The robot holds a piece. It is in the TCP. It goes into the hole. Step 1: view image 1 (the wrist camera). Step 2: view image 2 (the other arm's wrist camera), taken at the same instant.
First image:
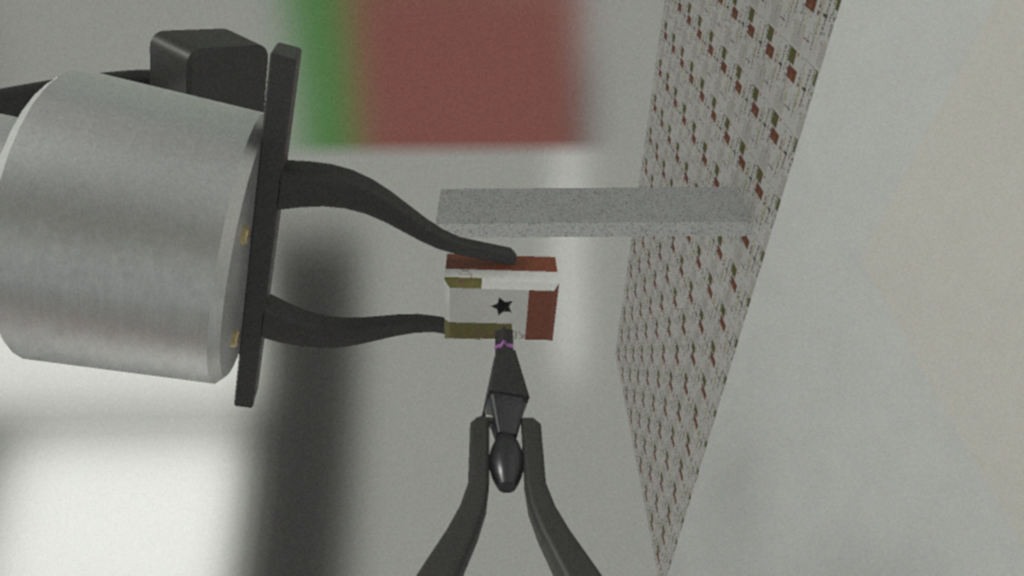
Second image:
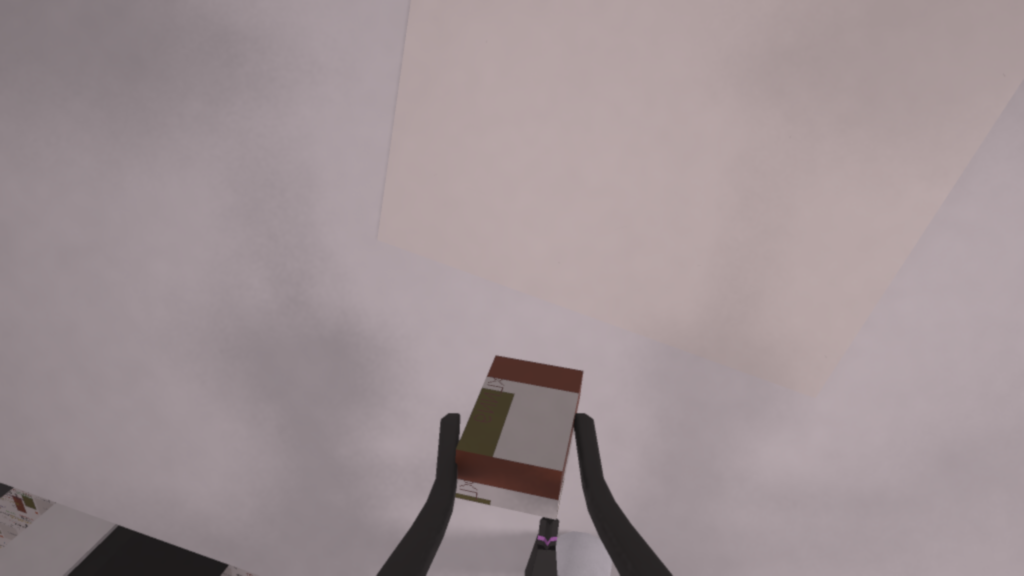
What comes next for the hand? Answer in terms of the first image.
Twist the piece 11° counterclockwise, as seen from its rear end. Move the piece 5.2 mm away from the camera. Then slide it straight in.
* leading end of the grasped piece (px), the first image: [504, 332]
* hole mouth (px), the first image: [502, 306]
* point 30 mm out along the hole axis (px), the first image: [504, 375]
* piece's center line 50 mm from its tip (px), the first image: [506, 485]
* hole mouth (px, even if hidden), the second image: [534, 459]
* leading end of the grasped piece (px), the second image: [549, 517]
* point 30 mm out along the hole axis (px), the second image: [526, 542]
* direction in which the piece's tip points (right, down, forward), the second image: [0.06, -0.86, -0.50]
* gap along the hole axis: 18.5 mm
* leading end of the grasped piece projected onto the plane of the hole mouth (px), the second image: [555, 464]
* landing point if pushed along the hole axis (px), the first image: [502, 292]
